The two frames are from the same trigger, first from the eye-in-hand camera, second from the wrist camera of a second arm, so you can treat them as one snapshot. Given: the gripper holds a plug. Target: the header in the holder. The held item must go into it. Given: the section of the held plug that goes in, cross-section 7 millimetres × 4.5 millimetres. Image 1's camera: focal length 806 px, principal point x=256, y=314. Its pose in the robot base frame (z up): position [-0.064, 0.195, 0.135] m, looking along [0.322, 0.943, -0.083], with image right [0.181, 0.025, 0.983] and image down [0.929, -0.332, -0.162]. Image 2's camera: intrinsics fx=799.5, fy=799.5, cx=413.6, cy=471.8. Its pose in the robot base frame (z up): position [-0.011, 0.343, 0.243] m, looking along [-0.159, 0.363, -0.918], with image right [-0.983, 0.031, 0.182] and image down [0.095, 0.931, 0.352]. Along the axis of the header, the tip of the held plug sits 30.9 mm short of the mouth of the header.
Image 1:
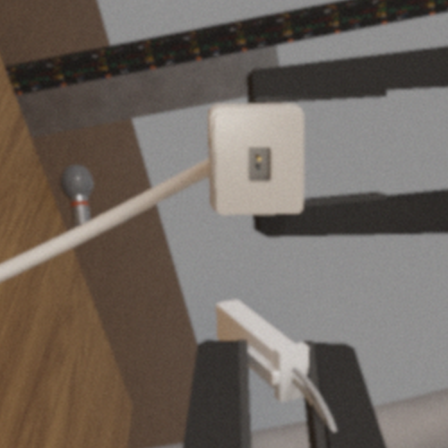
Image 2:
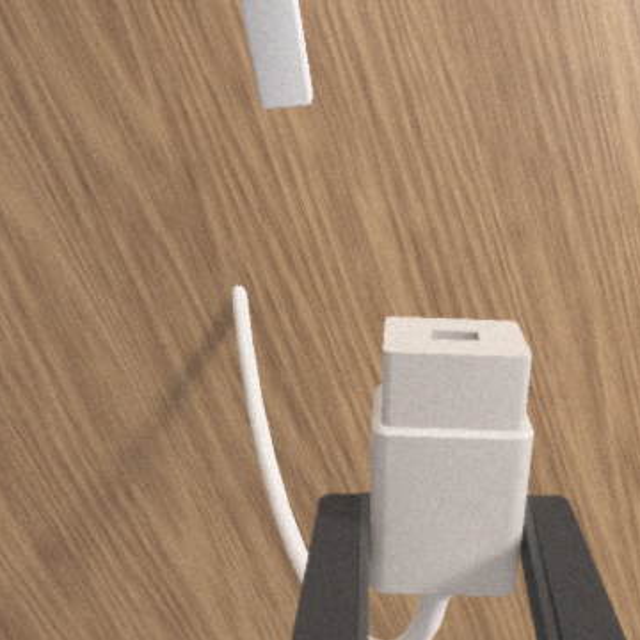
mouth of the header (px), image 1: x=259, y=164
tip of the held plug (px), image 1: x=227, y=318
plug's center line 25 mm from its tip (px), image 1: x=291, y=372
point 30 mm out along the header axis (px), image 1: x=270, y=178
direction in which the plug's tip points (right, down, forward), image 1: [-0.43, -0.33, 0.84]
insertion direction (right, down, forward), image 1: [-0.06, -0.26, 0.96]
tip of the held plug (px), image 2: x=287, y=101
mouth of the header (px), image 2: x=454, y=335
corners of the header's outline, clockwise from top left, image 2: x=429, y=330, x=477, y=331, x=480, y=340, x=430, y=339
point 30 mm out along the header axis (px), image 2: x=468, y=118
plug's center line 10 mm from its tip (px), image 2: x=273, y=25
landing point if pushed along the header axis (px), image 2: x=293, y=315
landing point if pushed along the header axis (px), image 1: x=223, y=281
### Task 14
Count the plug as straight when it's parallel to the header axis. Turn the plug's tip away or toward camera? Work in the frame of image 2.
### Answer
toward
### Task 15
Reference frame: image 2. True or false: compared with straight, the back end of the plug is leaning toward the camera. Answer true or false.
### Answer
true
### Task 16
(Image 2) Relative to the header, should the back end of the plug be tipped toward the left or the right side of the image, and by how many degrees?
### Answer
Toward the right side, 7 degrees
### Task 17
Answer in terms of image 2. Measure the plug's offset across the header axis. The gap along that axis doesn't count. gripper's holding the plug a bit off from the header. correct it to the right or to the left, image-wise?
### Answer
to the right
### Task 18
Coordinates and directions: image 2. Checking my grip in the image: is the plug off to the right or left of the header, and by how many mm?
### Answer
Left, 25 mm
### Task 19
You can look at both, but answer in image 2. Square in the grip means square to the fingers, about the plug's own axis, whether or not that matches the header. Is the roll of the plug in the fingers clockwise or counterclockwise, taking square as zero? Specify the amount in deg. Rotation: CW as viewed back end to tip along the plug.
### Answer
counterclockwise, 4 degrees
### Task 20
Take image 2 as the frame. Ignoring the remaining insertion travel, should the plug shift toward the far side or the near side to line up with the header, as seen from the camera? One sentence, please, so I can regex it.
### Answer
It should shift toward the near side.
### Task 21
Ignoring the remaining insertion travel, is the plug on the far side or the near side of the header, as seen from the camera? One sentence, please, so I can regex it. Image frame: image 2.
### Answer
It is on the far side.
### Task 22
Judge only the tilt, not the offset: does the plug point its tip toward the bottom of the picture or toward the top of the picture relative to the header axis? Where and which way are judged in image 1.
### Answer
up
